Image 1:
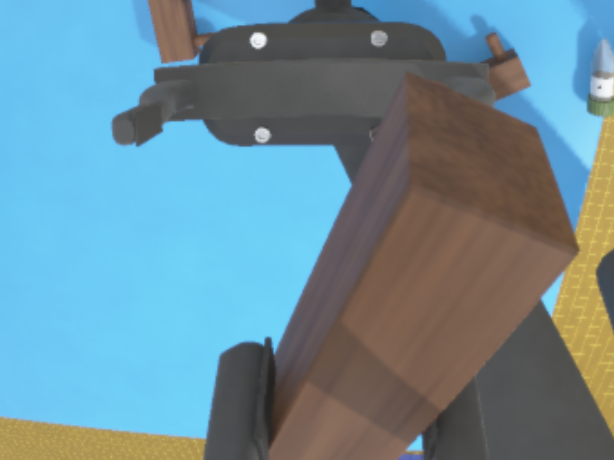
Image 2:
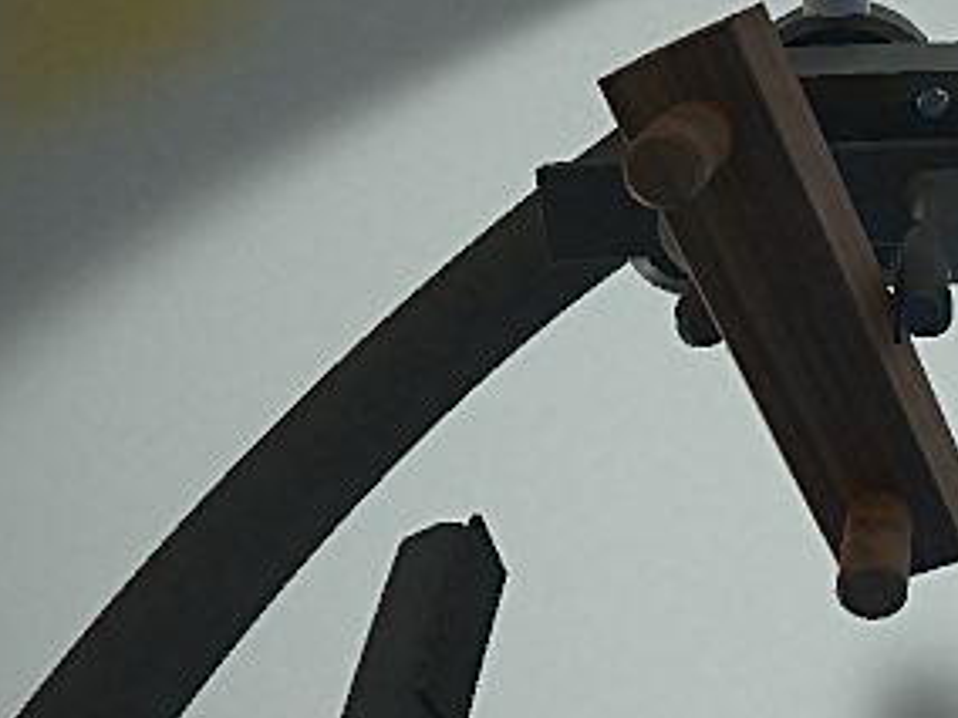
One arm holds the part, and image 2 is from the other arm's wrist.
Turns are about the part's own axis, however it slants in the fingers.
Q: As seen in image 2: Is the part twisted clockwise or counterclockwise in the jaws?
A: counterclockwise
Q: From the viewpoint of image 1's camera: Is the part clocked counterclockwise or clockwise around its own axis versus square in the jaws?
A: clockwise
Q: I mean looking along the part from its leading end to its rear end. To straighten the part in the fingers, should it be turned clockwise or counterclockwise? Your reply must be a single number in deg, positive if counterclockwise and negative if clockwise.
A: -20
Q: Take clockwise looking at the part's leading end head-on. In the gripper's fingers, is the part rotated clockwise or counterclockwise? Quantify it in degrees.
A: 20 degrees counterclockwise
